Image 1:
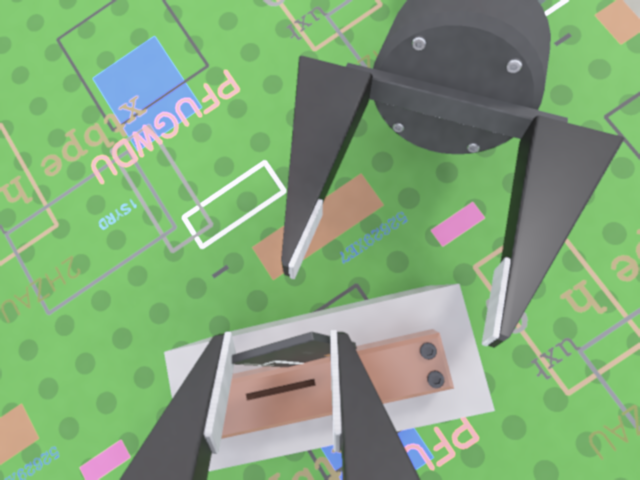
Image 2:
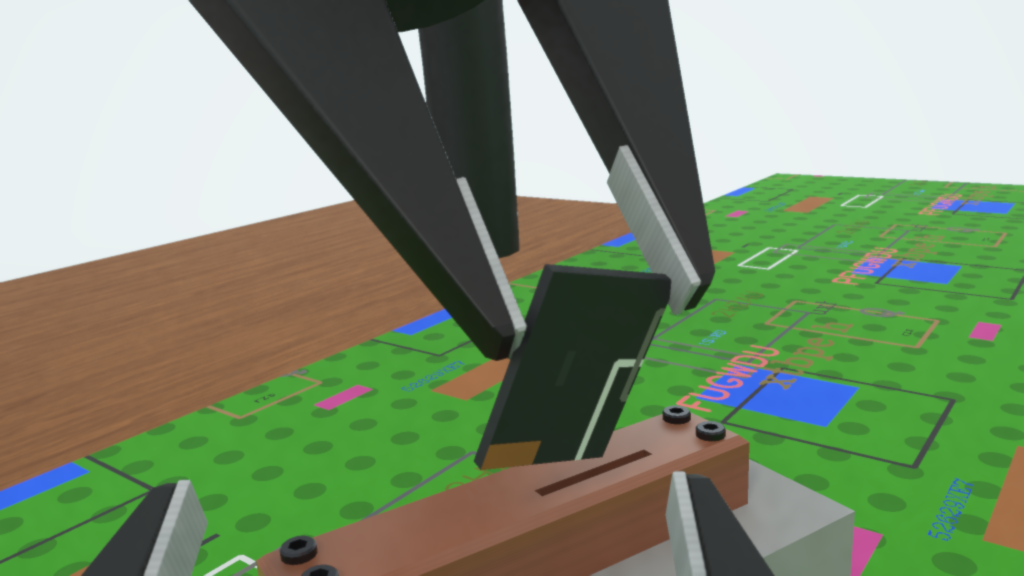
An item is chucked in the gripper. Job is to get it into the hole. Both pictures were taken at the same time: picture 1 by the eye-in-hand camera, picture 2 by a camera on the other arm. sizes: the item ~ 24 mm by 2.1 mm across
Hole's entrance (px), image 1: (280, 389)
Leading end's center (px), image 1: (321, 355)
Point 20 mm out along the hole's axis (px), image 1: (267, 406)
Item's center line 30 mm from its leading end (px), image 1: (272, 348)
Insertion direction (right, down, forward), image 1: [0.09, 0.12, 0.99]
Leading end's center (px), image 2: (540, 460)
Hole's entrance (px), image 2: (595, 471)
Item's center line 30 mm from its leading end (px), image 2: (610, 284)
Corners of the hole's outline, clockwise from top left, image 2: (534, 490), (643, 449), (652, 454), (542, 496)
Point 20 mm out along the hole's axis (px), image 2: (592, 365)
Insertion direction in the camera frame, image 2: [0.05, 0.96, 0.28]
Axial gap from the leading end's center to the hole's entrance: 12 mm
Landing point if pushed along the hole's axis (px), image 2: (544, 529)
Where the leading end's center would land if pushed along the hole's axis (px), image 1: (324, 349)
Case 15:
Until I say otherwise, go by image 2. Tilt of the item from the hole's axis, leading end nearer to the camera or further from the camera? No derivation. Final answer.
Further
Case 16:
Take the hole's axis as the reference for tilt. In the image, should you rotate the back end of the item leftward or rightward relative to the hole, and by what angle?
Leftward, 21.5°
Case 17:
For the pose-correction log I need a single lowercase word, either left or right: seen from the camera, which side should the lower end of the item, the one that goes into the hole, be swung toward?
right
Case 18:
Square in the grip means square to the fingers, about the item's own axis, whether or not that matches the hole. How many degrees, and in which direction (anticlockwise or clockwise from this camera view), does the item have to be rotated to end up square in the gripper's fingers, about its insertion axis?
11.3°, clockwise
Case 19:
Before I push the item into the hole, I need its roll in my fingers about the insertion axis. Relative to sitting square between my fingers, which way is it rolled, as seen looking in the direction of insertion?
Counterclockwise
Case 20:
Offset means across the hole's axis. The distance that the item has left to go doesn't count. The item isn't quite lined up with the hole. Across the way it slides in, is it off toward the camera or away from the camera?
toward
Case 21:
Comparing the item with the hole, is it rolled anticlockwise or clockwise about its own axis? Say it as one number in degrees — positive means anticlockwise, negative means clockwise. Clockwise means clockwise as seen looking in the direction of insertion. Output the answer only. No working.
2.2
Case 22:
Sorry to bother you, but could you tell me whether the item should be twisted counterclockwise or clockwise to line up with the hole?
Clockwise
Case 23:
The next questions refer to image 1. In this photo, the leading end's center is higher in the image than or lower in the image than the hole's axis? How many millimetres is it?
Higher, 13 mm
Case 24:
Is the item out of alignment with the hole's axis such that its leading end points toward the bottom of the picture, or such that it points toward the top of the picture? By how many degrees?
Down, 10.9°
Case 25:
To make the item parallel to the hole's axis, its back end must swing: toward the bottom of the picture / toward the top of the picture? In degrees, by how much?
Down, 10.9°
